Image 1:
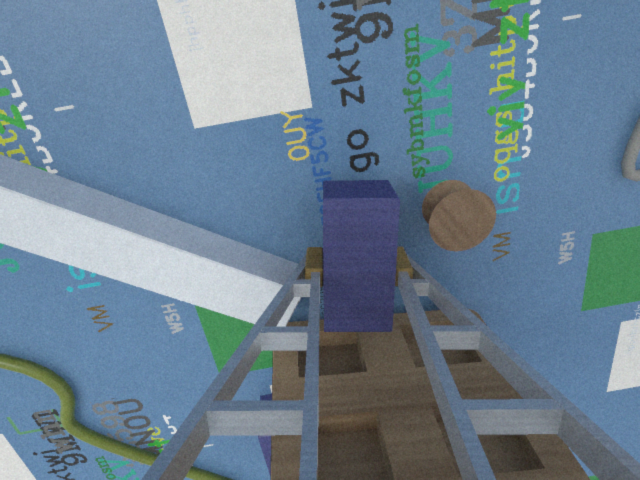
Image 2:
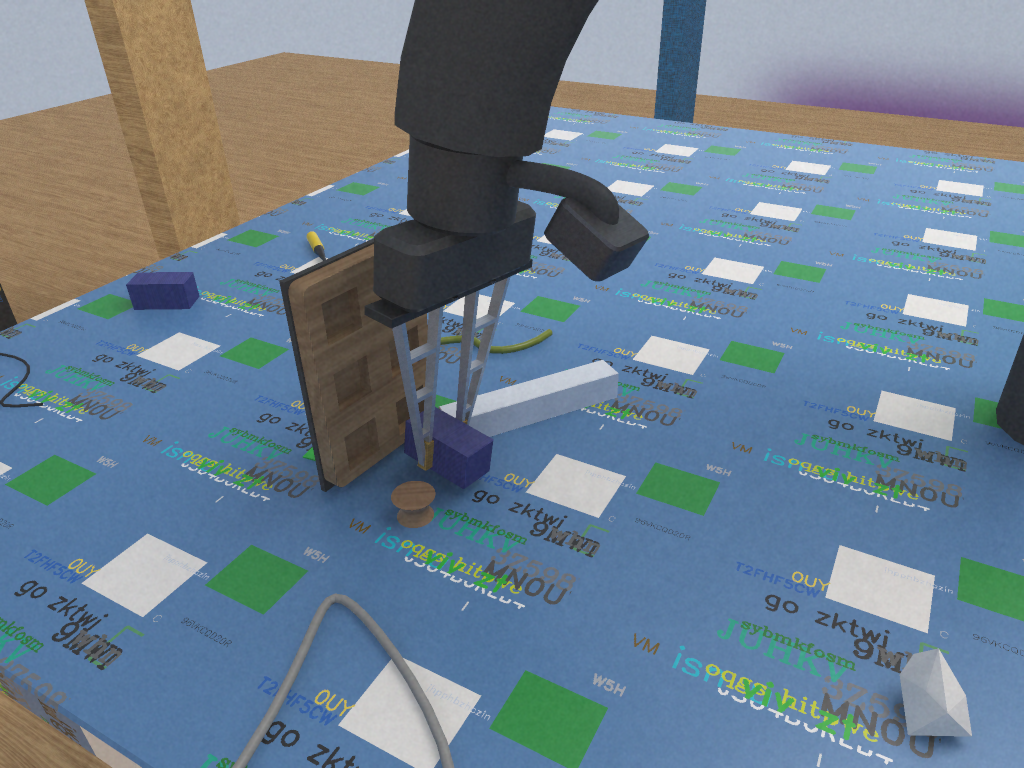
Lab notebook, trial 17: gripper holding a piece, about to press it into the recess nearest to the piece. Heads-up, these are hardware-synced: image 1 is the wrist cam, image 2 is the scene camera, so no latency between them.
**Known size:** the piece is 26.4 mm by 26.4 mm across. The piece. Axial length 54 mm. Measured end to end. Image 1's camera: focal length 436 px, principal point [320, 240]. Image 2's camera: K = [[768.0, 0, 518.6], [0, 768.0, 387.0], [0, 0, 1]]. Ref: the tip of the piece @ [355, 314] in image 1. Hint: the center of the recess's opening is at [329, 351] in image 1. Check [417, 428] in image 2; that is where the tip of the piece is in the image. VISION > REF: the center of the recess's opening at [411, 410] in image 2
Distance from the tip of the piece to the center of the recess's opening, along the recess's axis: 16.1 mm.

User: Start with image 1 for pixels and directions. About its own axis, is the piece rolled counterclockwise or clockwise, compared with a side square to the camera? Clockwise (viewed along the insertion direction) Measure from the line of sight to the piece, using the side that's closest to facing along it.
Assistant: Counterclockwise
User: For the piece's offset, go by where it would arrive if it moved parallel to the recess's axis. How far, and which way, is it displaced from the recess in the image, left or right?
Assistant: 11.1 mm right
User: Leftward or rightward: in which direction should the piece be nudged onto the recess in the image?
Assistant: Leftward
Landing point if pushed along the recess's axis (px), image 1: [355, 345]
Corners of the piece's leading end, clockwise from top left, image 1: [325, 299], [382, 299], [390, 331], [325, 332]
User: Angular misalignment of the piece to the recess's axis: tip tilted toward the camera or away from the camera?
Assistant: Toward
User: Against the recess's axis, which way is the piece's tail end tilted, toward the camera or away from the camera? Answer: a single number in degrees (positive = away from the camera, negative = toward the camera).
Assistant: +6
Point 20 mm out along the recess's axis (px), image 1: [328, 313]
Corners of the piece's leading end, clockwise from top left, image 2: [405, 421], [431, 406], [429, 435], [404, 451]
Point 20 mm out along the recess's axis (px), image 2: [433, 419]
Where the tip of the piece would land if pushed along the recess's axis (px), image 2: [400, 420]
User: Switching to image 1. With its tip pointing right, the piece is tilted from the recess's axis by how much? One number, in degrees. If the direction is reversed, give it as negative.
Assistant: -1
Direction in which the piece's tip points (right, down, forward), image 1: [0.01, 0.93, 0.37]
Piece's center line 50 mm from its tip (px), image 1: [358, 198]
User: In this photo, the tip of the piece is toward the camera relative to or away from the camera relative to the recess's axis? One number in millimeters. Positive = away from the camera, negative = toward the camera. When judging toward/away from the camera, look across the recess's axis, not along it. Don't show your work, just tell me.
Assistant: +3.8
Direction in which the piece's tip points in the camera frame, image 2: [-0.79, -0.40, 0.46]
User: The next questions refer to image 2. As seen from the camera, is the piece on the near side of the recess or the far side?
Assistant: near
